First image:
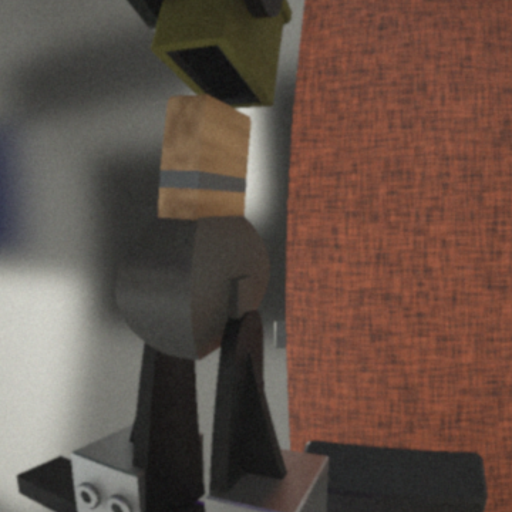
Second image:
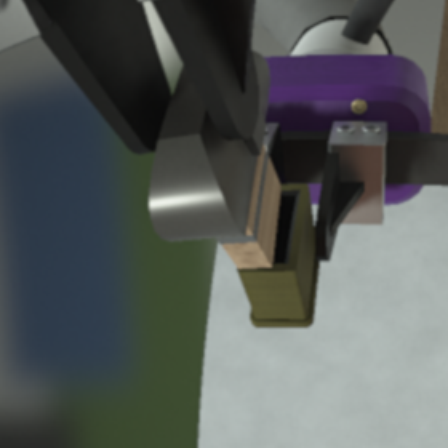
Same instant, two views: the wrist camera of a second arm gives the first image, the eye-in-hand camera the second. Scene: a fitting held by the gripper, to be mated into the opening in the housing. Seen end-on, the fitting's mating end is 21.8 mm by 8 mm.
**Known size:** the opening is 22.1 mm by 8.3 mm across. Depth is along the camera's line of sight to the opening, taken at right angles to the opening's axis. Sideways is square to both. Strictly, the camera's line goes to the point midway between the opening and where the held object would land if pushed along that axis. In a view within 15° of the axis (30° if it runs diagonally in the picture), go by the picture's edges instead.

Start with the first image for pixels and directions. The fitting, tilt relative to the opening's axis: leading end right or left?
Left
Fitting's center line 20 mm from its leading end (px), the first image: (205,210)
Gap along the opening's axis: 4 mm
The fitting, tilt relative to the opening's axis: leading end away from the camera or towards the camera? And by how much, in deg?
12° towards
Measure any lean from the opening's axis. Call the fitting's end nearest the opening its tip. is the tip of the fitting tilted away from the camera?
no
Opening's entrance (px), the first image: (217,79)
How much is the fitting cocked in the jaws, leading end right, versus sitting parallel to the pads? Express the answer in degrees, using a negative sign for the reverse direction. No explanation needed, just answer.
-1
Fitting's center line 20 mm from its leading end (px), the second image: (235,180)
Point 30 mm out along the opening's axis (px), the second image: (252,130)
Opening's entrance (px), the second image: (274,225)
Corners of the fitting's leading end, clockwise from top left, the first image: (170,95), (207,94), (250,116), (218,116)
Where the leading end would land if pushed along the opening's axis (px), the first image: (216,89)
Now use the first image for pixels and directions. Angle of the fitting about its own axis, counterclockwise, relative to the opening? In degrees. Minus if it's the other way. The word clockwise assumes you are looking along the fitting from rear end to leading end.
0
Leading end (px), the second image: (260,227)
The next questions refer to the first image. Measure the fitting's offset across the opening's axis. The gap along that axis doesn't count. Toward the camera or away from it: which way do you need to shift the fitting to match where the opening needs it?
Toward
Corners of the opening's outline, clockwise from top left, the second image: (265,193), (296,192), (284,260), (250,261)
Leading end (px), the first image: (213,107)
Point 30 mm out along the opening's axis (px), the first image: (199,239)
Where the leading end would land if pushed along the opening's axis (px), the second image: (263,238)
